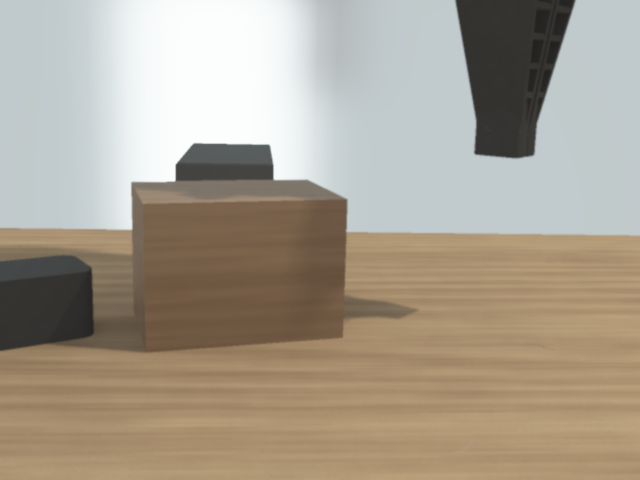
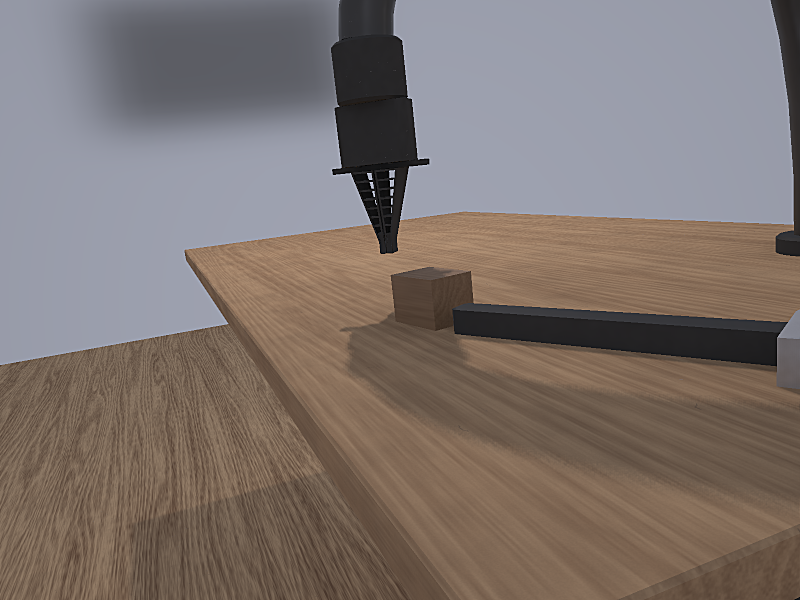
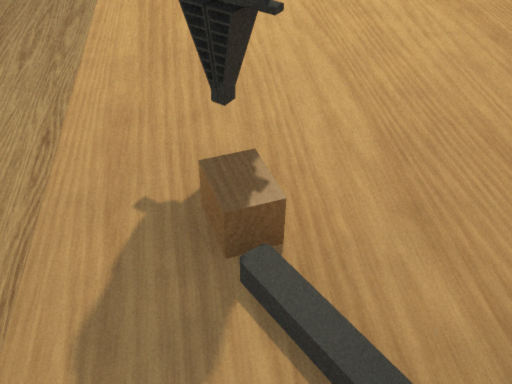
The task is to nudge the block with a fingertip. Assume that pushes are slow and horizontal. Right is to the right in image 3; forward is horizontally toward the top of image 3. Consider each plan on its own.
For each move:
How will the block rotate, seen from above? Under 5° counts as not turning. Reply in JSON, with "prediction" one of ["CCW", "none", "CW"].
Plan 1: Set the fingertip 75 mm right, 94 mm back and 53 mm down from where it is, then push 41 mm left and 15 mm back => {"prediction": "CW"}
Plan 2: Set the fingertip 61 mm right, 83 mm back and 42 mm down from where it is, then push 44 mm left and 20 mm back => {"prediction": "CW"}
